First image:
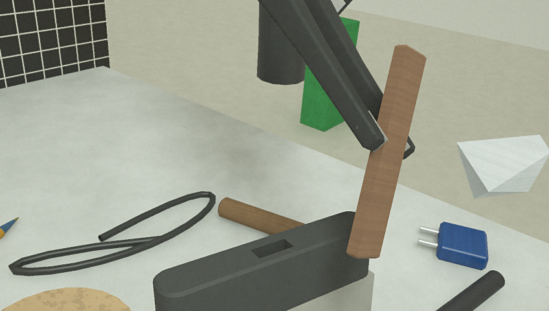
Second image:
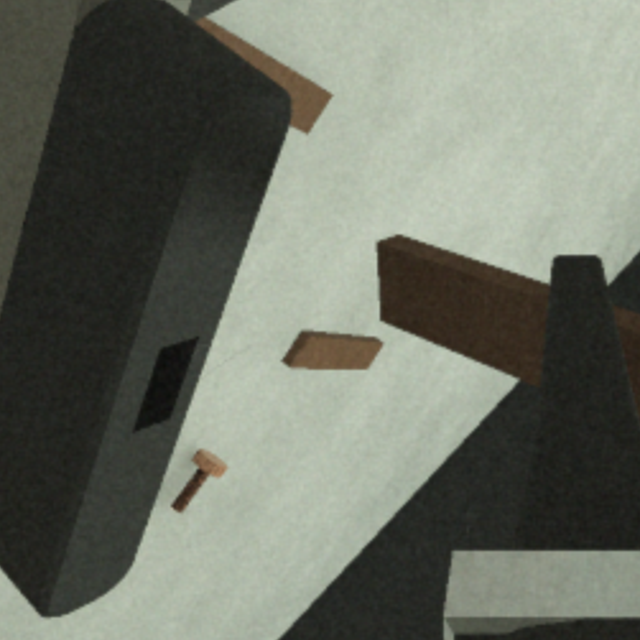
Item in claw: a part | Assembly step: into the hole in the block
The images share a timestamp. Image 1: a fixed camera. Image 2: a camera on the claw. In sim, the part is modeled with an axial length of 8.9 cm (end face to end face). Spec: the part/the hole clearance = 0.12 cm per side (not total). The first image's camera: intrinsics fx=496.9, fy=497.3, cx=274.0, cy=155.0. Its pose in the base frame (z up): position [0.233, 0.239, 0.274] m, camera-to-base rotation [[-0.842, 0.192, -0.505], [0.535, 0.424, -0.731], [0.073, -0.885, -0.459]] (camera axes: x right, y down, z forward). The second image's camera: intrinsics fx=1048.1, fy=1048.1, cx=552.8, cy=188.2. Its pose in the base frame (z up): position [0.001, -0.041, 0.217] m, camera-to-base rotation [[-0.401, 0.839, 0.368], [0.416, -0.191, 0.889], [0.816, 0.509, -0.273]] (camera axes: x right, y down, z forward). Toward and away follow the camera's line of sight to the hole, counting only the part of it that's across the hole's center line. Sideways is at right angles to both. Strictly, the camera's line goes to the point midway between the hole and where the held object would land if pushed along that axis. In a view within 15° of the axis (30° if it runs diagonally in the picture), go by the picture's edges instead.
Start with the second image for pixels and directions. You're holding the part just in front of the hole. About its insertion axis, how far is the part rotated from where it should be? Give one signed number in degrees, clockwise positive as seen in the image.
-9.4°

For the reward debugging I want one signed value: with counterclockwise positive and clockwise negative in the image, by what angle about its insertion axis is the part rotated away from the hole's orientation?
9.4°

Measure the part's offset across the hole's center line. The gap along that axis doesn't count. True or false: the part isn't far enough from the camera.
False

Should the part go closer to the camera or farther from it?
Closer

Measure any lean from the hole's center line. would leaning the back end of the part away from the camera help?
yes

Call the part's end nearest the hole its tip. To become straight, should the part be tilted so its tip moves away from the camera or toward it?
It should be tilted so its tip moves toward the camera.
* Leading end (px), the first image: (362, 256)
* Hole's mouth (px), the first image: (272, 248)
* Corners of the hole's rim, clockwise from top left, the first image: (250, 250), (284, 238), (293, 246), (259, 258)
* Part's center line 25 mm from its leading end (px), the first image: (376, 199)
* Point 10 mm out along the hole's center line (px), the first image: (272, 229)
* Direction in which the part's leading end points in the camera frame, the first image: [-0.23, 0.97, 0.02]
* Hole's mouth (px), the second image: (165, 384)
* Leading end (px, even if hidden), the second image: (386, 276)
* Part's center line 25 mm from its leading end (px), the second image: (477, 310)
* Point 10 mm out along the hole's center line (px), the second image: (201, 419)
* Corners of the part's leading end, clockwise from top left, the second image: (377, 243), (392, 238), (395, 308), (380, 314)
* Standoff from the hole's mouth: 9.5 mm
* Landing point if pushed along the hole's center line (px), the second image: (353, 249)
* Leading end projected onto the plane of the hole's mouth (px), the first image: (361, 275)

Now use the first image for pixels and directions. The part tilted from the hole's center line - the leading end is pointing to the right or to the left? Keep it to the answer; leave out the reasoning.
Left

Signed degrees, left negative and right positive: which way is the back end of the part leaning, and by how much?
+10.6°
